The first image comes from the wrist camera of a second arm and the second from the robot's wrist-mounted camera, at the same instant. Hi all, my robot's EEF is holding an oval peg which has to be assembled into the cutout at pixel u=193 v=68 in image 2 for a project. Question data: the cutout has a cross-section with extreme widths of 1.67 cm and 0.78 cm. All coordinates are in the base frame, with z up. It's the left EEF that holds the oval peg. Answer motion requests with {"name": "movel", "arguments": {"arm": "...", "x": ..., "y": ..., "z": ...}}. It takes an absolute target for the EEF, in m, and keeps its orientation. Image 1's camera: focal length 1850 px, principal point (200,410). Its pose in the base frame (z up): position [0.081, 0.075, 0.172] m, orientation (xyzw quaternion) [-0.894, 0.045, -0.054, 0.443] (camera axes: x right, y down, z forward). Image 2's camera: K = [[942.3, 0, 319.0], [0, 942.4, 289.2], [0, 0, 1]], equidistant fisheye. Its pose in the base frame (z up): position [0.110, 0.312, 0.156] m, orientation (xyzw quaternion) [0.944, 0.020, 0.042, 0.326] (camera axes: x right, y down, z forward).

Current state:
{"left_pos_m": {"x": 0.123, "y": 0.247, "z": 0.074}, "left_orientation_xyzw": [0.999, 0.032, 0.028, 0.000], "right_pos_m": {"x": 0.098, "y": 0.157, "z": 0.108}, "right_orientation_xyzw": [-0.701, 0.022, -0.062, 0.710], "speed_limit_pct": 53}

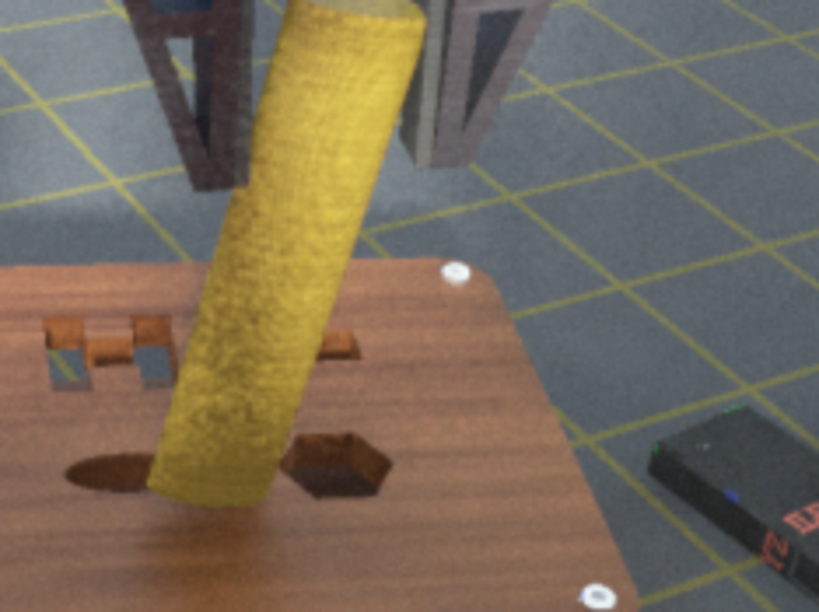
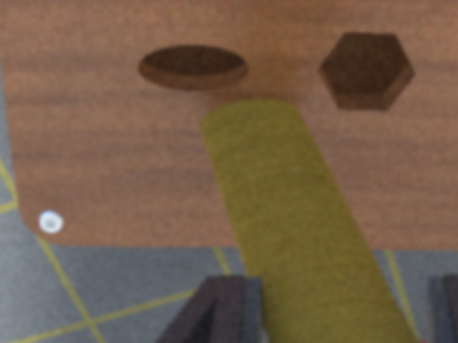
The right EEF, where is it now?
{"x": 0.098, "y": 0.157, "z": 0.108}
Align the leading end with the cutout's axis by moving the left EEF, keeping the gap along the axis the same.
{"name": "movel", "arguments": {"arm": "left", "x": 0.114, "y": 0.254, "z": 0.074}}
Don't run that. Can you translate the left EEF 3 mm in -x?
{"name": "movel", "arguments": {"arm": "left", "x": 0.120, "y": 0.247, "z": 0.074}}
